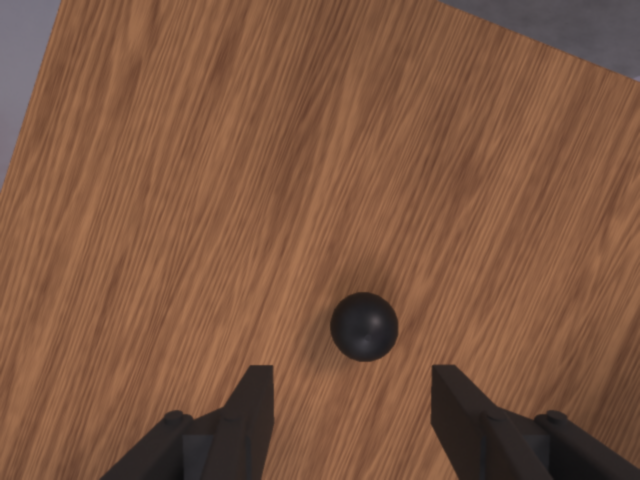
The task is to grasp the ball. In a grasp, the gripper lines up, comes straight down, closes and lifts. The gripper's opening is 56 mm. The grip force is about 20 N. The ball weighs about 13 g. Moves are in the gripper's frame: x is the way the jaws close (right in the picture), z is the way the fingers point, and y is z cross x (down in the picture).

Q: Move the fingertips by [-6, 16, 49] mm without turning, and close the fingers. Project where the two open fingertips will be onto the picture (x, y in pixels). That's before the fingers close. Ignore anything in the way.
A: [274, 378] and [389, 378]

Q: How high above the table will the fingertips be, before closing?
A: 27 mm

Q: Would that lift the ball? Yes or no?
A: No

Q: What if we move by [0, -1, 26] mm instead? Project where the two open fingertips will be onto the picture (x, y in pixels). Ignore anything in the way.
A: [281, 362] and [413, 362]

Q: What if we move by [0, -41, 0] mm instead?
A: [272, 282] and [433, 281]
